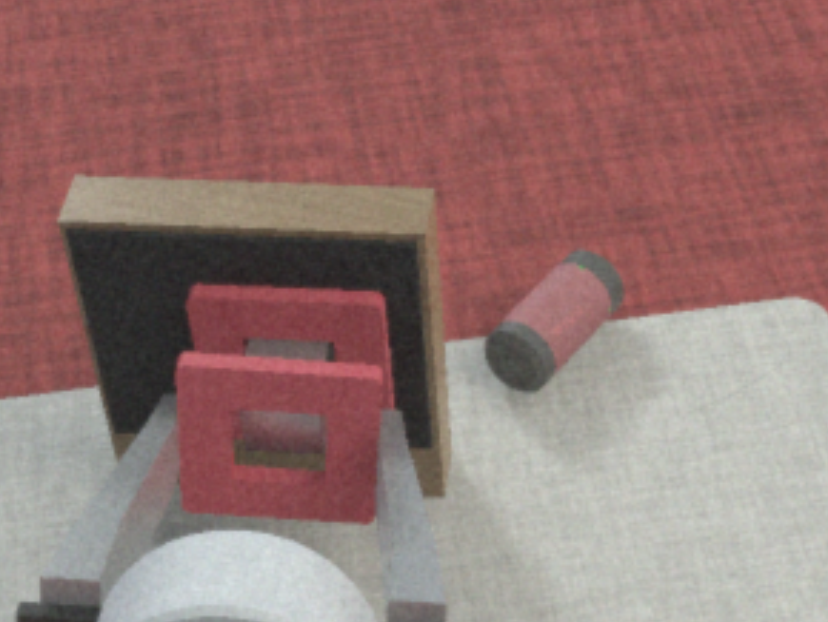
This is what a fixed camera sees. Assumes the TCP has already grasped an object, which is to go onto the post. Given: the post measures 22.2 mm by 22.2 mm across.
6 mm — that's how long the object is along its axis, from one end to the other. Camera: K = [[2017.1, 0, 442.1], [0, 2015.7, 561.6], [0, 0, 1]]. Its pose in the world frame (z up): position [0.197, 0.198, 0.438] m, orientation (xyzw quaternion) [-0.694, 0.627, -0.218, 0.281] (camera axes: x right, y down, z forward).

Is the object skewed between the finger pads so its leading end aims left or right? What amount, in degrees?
Can't tell exactly from this view: probably between 15° left and 17° right. A closer look or another angle would help.

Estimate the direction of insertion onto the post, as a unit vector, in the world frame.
[1.00, 0.00, 0.00]

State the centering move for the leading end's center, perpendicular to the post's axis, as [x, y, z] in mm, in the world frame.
[0.0, 0.9, -1.2]

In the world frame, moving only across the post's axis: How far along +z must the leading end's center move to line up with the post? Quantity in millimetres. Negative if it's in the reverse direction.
-1.2

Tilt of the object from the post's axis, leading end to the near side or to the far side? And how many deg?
far side, 4°

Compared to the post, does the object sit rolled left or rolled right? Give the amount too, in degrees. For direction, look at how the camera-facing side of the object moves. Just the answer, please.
right, 6°

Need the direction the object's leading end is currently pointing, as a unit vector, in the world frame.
[0.99, 0.09, -0.04]

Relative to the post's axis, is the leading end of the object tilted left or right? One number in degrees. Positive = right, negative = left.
-4

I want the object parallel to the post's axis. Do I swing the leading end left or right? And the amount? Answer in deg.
right, 4°
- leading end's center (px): [280, 433]
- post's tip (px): [280, 423]
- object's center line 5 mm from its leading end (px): [278, 446]
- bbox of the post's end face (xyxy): [235, 392, 324, 454]
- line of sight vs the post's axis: 46°
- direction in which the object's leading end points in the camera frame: [0.03, -0.72, 0.70]
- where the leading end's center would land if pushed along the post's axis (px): [283, 420]
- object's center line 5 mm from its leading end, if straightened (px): [277, 446]
